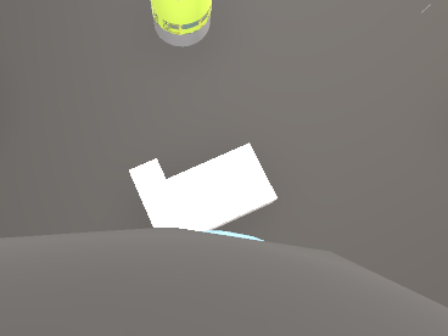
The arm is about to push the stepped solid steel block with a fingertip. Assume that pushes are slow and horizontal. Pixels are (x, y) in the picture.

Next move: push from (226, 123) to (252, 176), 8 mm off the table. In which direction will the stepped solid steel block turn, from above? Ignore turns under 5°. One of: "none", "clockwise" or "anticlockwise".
clockwise
